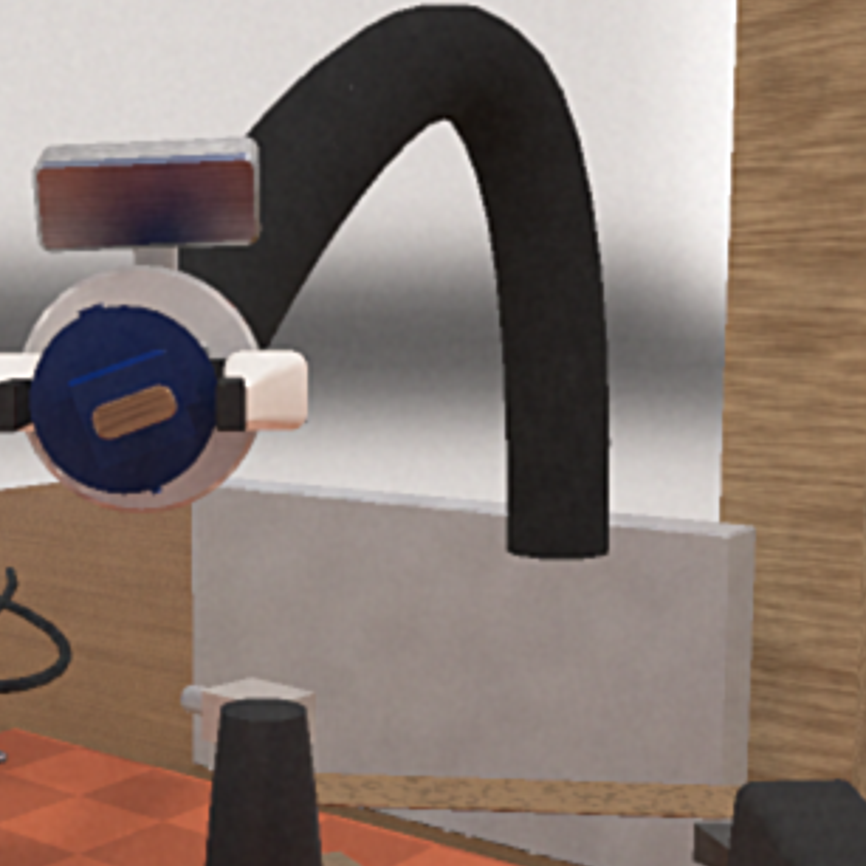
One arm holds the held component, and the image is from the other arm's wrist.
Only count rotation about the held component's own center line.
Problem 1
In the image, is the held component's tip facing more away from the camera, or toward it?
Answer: toward

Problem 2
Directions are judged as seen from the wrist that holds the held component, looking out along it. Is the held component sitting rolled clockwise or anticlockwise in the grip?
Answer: clockwise

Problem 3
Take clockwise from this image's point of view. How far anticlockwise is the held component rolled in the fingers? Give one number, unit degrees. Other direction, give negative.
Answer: 19.3
